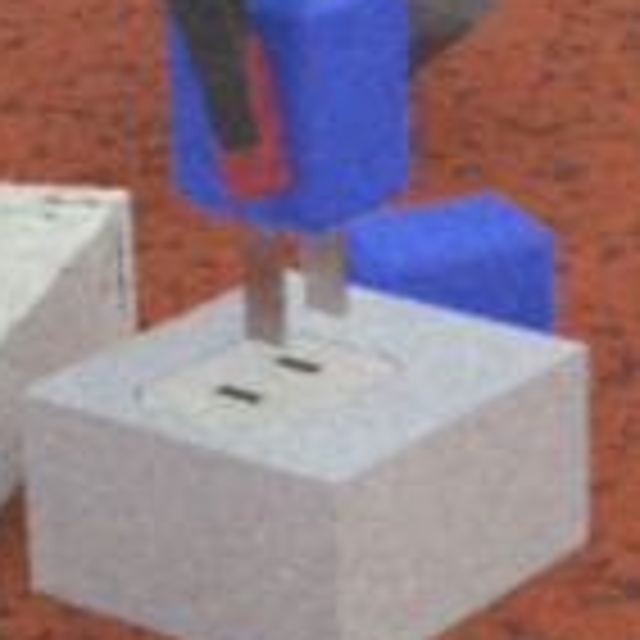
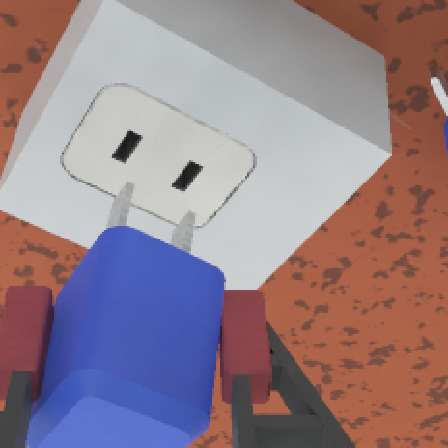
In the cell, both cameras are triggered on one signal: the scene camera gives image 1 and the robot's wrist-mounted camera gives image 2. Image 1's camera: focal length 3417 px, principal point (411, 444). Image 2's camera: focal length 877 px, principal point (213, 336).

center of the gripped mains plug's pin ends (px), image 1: (296, 328)
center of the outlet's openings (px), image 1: (268, 379)
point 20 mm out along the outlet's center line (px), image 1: (263, 241)
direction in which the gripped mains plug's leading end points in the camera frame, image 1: [0.02, 0.91, 0.41]
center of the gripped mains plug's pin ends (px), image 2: (154, 206)
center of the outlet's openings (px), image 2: (157, 162)
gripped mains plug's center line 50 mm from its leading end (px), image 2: (111, 437)
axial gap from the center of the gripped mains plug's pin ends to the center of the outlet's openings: 8 mm
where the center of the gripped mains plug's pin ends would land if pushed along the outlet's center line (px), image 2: (159, 178)
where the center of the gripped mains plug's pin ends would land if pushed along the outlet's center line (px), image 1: (298, 379)

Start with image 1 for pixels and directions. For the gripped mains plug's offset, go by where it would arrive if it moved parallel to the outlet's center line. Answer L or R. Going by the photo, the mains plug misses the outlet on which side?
R

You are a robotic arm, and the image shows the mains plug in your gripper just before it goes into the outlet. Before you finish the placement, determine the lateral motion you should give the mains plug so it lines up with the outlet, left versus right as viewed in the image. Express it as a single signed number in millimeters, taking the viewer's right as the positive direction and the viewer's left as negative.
-4 mm

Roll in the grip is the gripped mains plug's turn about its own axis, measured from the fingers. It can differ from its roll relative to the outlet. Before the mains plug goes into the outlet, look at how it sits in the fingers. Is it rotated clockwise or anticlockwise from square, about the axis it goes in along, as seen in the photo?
It's rotated clockwise from square.
